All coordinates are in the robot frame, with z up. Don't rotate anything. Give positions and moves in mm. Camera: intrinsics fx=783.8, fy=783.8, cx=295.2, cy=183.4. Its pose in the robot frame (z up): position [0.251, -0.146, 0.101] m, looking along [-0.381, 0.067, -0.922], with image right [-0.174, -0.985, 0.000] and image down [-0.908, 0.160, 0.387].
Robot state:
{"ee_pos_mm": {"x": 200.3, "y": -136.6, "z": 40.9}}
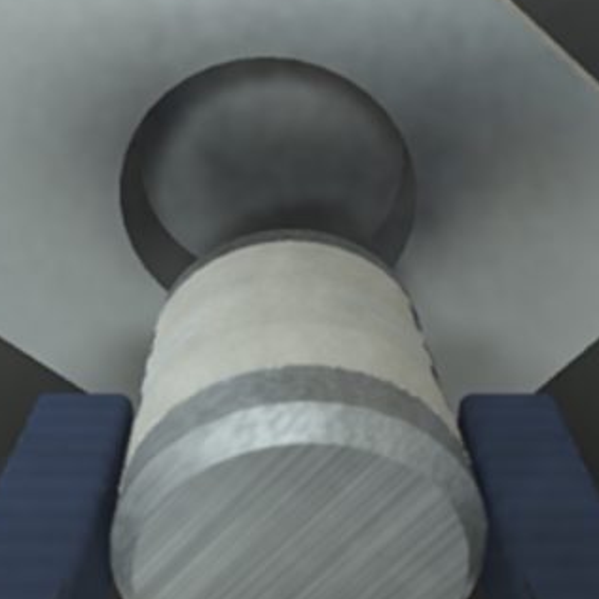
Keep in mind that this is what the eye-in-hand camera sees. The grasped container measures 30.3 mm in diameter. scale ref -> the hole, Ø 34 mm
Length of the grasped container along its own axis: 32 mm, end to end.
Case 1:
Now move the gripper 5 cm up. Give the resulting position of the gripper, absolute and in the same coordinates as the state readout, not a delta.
{"x": 200.3, "y": -136.6, "z": 90.9}
